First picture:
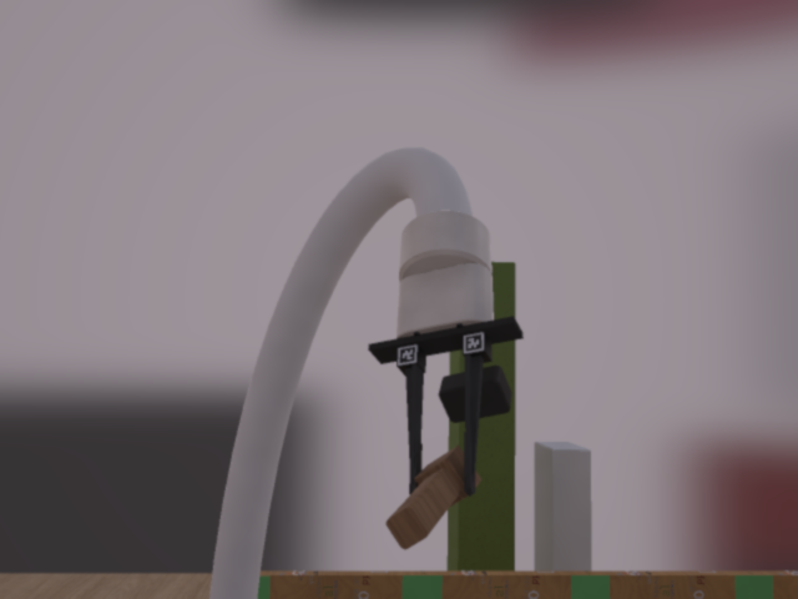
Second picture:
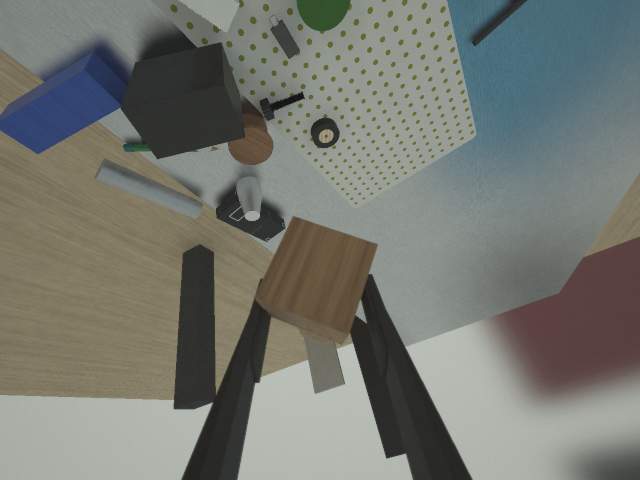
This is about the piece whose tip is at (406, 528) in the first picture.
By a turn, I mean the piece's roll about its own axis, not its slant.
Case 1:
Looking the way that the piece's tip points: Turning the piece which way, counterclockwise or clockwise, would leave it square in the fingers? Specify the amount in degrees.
23° counterclockwise
